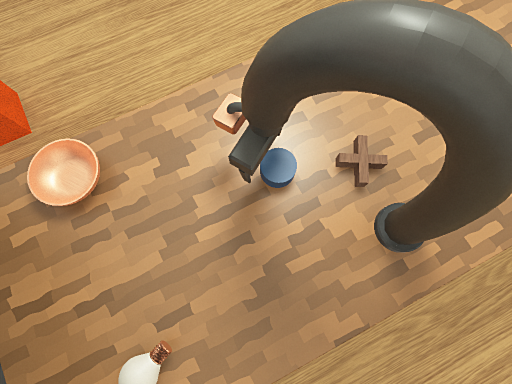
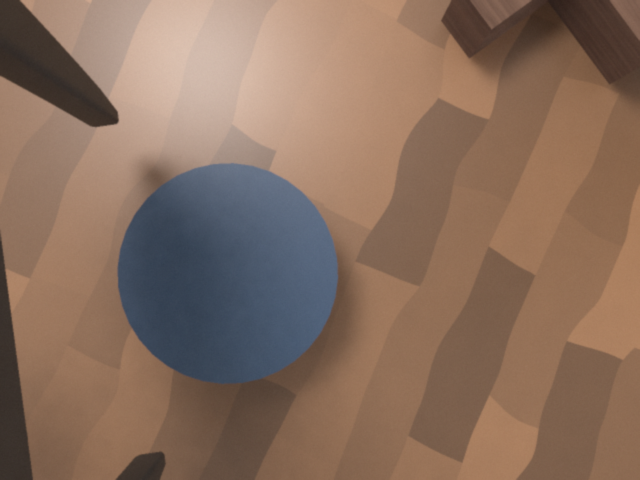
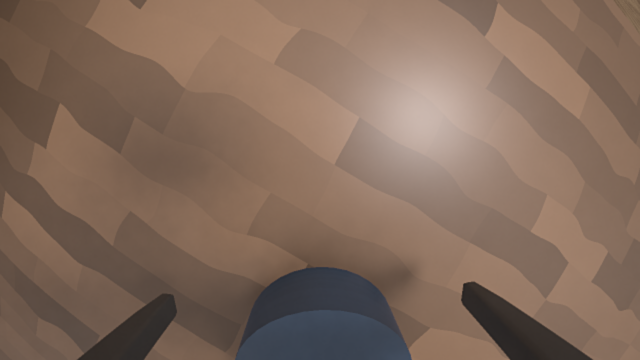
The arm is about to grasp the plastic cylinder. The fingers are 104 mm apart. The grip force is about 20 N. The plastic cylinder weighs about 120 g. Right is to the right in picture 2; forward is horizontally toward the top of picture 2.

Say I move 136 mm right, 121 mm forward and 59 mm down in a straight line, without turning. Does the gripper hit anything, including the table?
Yes
